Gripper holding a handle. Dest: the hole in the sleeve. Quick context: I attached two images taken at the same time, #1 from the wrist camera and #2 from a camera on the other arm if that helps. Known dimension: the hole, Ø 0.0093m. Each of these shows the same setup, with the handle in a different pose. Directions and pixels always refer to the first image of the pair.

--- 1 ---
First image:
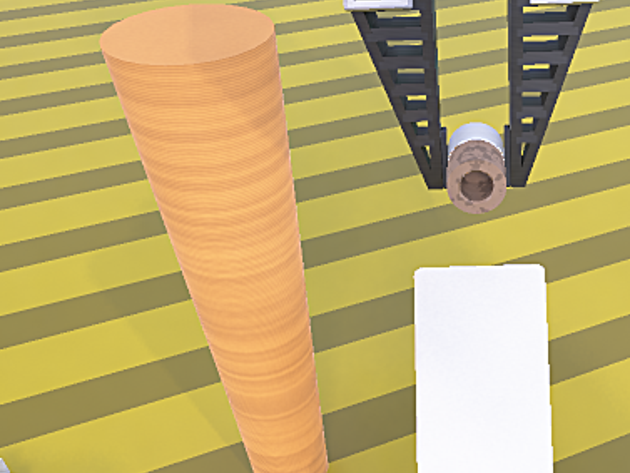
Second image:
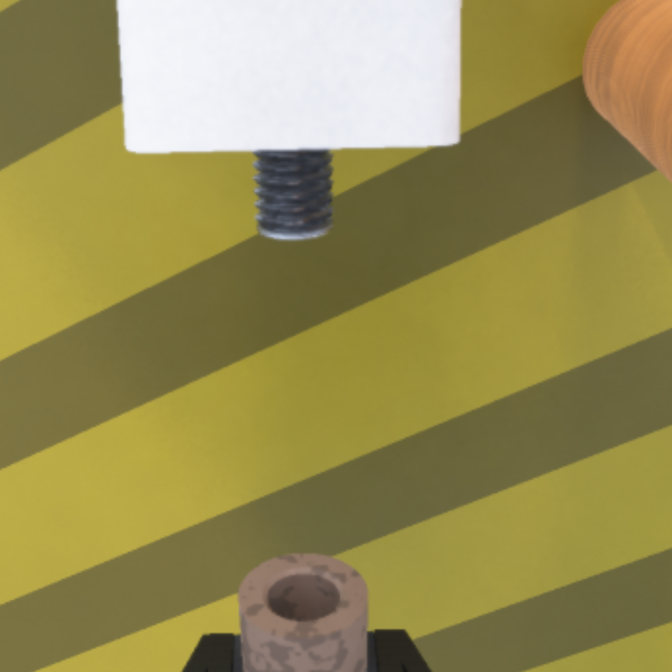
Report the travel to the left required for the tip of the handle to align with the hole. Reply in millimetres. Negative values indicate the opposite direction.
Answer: 0.0

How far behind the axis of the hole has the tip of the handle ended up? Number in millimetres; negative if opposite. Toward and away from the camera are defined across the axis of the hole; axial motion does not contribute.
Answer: 0.0
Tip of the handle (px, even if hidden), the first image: (479, 288)
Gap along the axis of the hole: 47.4 mm

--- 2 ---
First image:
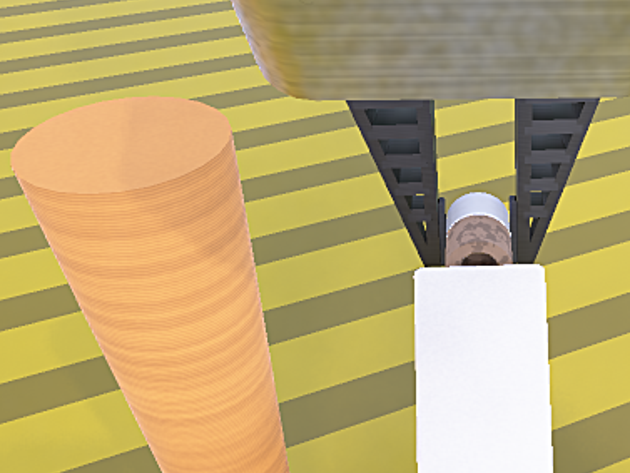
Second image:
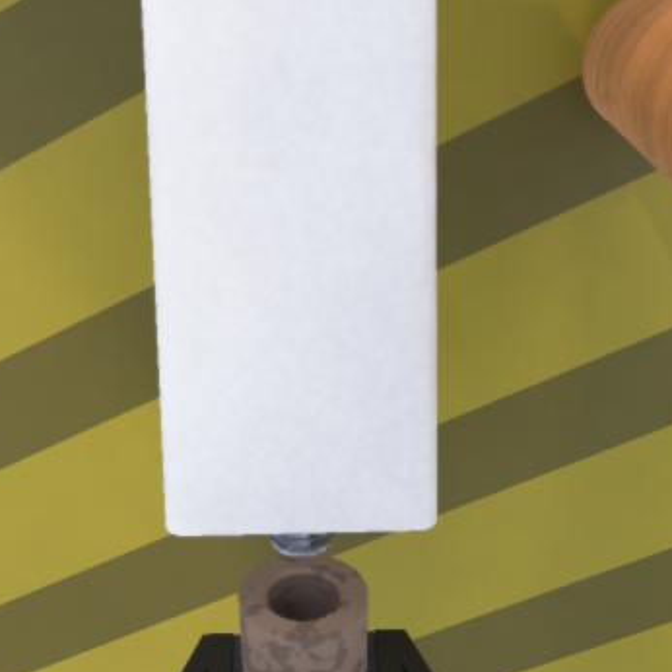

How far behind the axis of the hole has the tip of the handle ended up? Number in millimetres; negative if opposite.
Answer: -1.8
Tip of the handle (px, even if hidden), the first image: (479, 288)
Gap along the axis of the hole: 10.0 mm

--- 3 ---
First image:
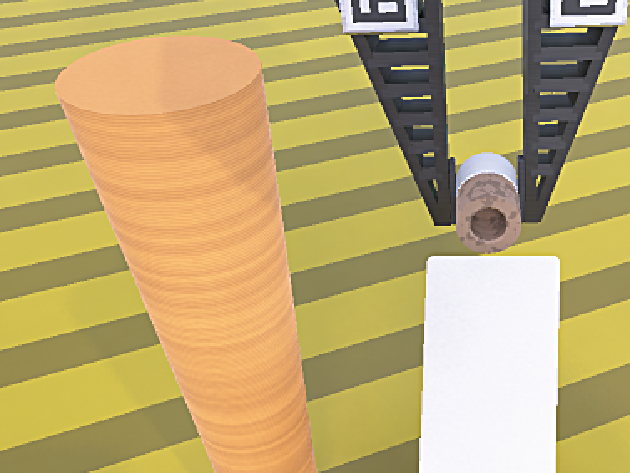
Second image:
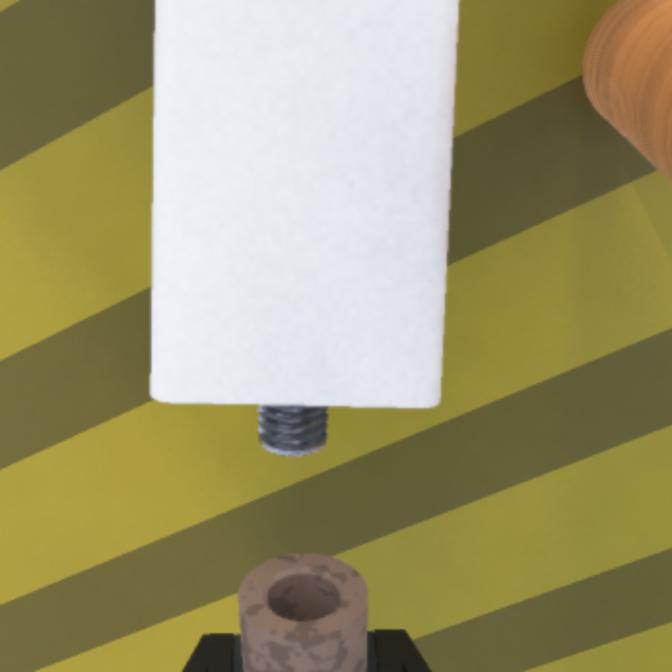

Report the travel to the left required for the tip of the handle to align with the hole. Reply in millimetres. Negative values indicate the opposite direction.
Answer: +0.8

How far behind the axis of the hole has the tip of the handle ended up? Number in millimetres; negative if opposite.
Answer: -1.2
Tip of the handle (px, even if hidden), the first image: (494, 275)
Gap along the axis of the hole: 23.3 mm

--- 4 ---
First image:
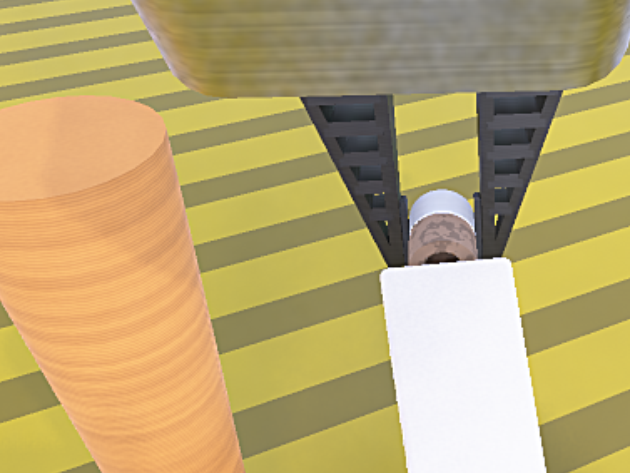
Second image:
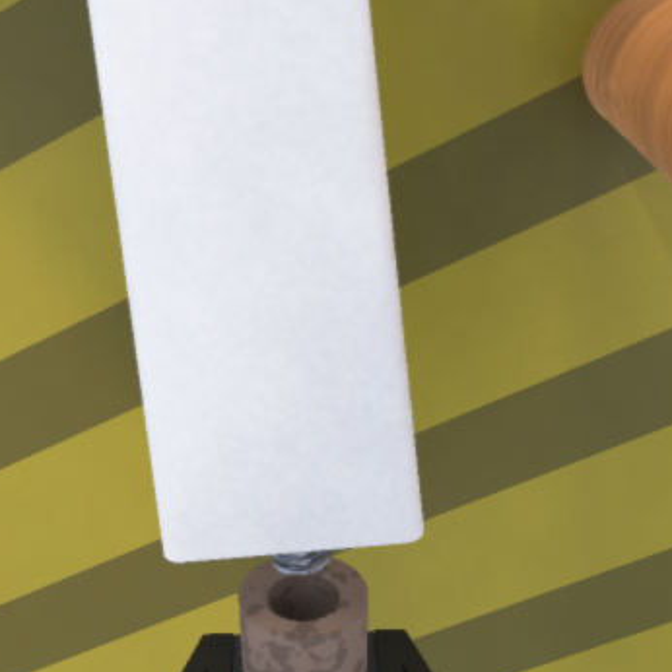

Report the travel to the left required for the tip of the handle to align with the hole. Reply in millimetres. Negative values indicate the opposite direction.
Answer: +0.1

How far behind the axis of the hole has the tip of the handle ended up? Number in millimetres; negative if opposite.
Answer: -0.2
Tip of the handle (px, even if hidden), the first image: (444, 284)
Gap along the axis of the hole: 6.0 mm

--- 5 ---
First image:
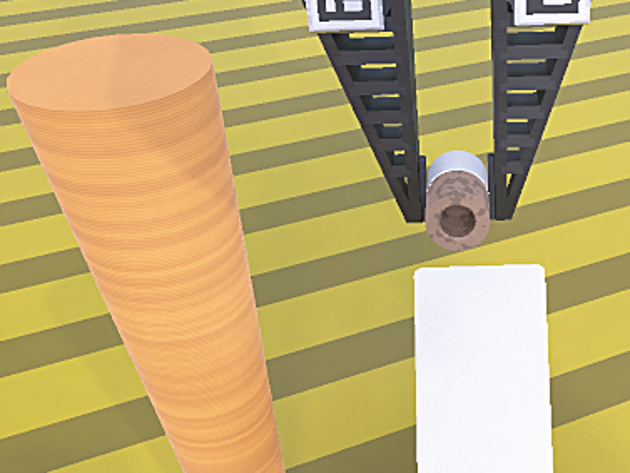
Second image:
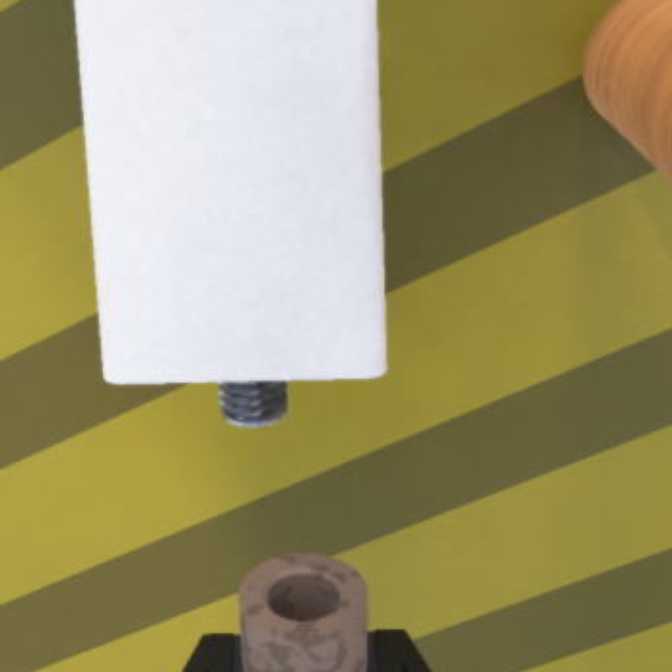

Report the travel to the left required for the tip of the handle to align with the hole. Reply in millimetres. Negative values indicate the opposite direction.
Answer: +5.2

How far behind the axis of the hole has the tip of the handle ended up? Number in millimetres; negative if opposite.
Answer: +2.3
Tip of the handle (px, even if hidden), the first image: (479, 288)
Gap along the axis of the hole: 25.1 mm
